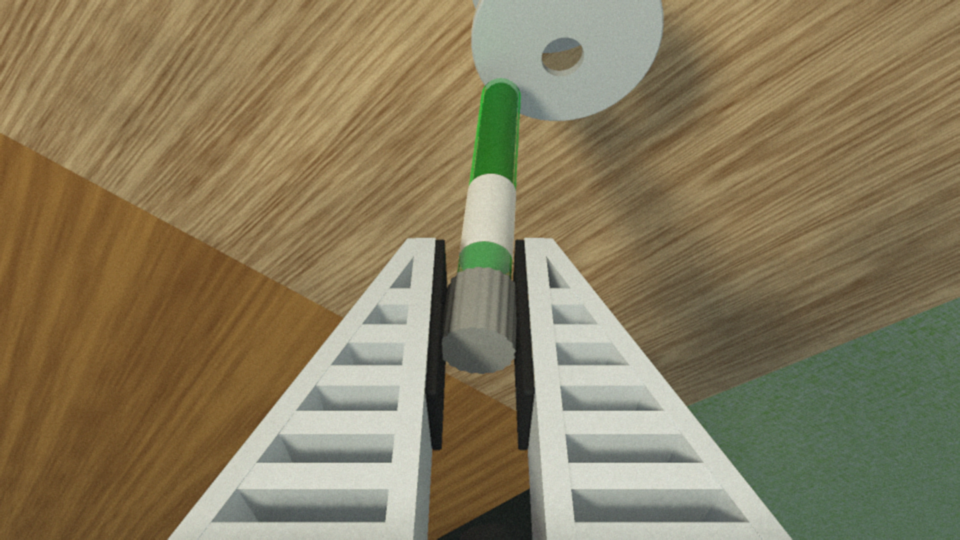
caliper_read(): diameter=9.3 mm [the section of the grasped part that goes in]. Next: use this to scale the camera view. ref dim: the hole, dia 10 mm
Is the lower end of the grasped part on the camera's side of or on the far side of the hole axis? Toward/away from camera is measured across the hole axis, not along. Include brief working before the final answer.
Tip at [501, 94], hole at [562, 57]
Gap along the axis ≈ 5.1 mm
Pushed straight in, it lands at [500, 82]
Its miss has a component of 13.2 px away from the camera
Scale that way ≈ 3.75 px/mm
Offset = 13.2 / 3.75 = 3.5 mm
Answer: Far side
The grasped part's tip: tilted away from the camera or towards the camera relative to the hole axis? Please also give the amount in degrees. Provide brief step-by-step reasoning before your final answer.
Tip at [501, 94]
50 mm back along its center line: [487, 237]
If it were straight, that would be at [514, 248]
The difference has a component of 14.0 px towards the camera
At about 3.84 px/mm, that's 14.0 / 3.84 = 3.6 mm
Its tail end leans asin(3.6 / 50) = 4° that way, so its tip points away from the camera
Answer: Away, 4 deg
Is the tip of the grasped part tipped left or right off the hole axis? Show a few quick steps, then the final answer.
Tip at [501, 94]
50 mm back along its center line: [487, 237]
If it were straight, that would be at [514, 248]
The difference has a component of 23.9 px left
At about 5.48 px/mm, that's 23.9 / 5.48 = 4.4 mm
Its tail end leans asin(4.4 / 50) = 5° that way, so its tip points right
Answer: Right
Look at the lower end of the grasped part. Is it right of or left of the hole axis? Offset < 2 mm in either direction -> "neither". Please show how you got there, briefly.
Tip at [501, 94], hole at [562, 57]
Gap along the axis ≈ 5.1 mm
Pushed straight in, it lands at [500, 82]
Its miss has a component of 65.6 px left
Scale that way ≈ 4.25 px/mm
Offset = 65.6 / 4.25 = 15.4 mm
Answer: Left
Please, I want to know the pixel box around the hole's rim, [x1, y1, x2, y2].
[541, 37, 584, 76]
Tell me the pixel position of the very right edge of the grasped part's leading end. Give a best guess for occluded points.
[518, 92]
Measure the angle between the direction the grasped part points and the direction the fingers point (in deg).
4 deg
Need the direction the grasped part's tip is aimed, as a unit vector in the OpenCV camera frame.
[0.07, -0.71, 0.70]
